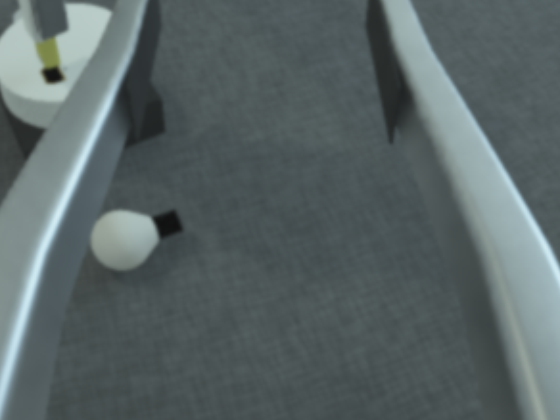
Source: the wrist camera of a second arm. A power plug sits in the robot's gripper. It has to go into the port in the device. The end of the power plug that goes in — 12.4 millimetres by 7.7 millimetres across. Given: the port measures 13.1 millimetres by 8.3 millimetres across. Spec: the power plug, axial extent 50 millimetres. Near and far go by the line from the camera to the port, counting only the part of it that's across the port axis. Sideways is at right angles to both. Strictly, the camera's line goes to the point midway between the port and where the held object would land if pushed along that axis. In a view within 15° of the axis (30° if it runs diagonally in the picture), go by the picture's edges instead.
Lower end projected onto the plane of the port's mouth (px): (51, 71)
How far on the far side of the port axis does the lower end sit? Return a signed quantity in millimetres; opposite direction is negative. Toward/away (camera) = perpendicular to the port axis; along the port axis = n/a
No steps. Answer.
1
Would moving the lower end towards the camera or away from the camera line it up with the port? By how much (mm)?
Towards, 1 mm
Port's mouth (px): (52, 73)
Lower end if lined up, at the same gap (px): (49, 61)
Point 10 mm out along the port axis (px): (48, 58)
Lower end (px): (48, 59)
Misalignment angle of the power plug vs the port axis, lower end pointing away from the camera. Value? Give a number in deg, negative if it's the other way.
-1
